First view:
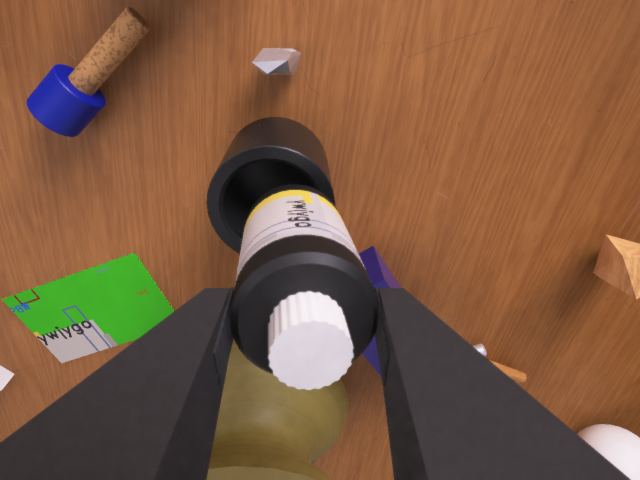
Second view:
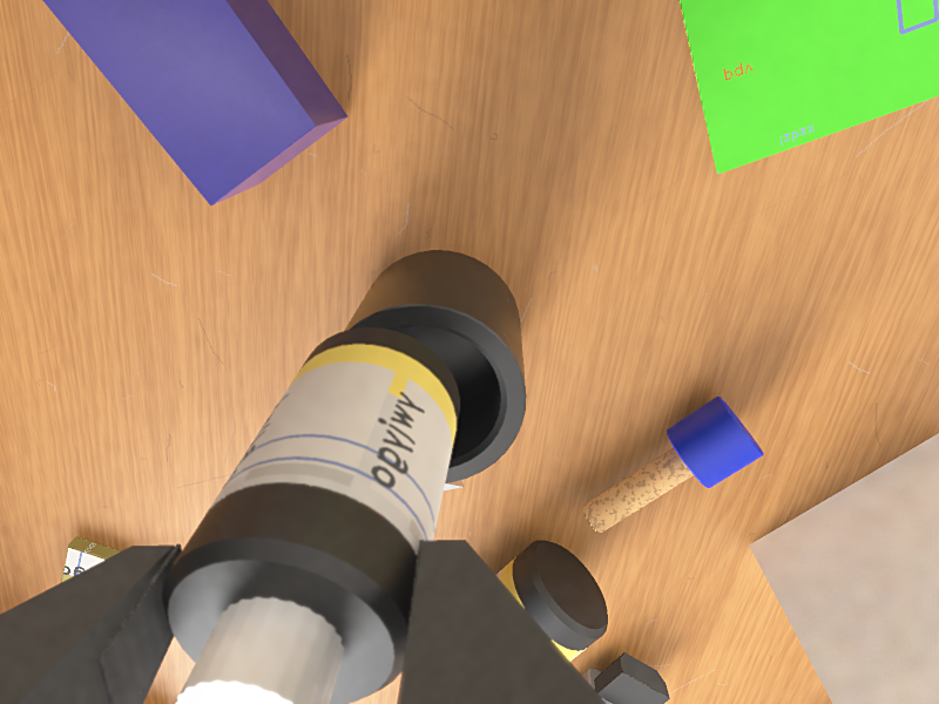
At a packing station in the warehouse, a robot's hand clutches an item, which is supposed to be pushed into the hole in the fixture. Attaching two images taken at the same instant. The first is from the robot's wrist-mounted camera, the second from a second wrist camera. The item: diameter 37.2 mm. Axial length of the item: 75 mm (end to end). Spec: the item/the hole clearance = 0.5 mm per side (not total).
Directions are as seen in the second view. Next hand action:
Tilt the item's back end 7° toward the viewer, pivoting on its leading end. Move the item 10.0 mm to the right and 2.8 mm away from the viewer. Then guide it straight in.
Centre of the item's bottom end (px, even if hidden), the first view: (293, 229)
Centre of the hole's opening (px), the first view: (271, 208)
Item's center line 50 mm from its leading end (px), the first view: (303, 296)
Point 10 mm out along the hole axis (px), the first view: (270, 220)
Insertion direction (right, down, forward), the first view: [-0.05, -0.48, 0.87]
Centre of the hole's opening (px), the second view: (423, 401)
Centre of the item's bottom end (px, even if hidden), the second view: (381, 393)
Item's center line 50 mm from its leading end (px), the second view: (311, 565)
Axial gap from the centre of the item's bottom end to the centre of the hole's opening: 7.1 mm
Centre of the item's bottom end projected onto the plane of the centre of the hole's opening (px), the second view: (386, 380)
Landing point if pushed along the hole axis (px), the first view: (293, 221)
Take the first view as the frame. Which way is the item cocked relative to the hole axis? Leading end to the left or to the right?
Left
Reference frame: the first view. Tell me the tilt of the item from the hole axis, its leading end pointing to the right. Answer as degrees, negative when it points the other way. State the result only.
-3
